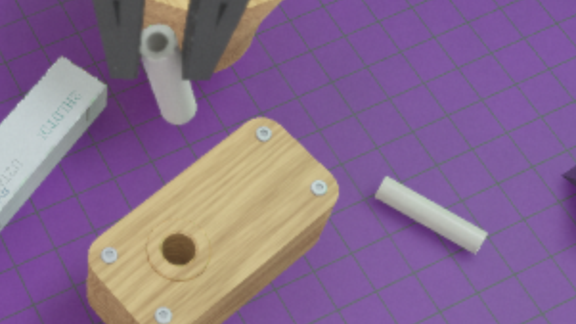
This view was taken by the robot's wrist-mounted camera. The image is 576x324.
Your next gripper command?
Tilt the gripped part's upper end 10° to the right and 9° away from the viewer, pivoting on its leading end. Move the gripped part 5.4 mm to the right and 5.4 mm away from the viewer. Then push it straight in.
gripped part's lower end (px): (178, 107)
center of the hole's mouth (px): (178, 248)
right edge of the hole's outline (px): (195, 251)
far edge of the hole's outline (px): (181, 232)
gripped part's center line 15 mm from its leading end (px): (168, 76)
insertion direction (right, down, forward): [0.01, 0.51, 0.86]
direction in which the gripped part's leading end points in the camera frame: [0.22, 0.39, 0.89]
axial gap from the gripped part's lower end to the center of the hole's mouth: 78.6 mm
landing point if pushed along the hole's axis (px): (152, 264)
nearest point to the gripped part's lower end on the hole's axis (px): (211, 88)
